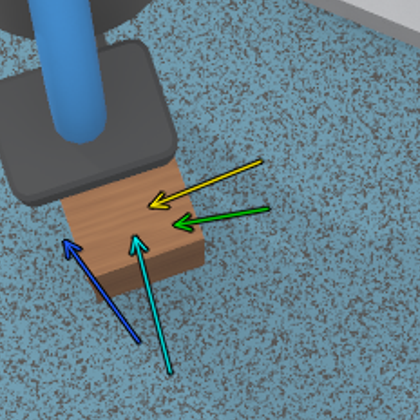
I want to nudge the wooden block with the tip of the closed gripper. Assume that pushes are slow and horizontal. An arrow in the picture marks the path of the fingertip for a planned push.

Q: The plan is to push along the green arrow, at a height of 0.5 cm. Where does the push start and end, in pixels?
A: From (268, 208) to (175, 225)

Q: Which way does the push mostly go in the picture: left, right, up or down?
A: left

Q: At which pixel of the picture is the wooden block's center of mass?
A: (131, 221)

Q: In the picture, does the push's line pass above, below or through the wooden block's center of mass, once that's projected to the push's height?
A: Through it

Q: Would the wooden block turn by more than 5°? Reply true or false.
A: false
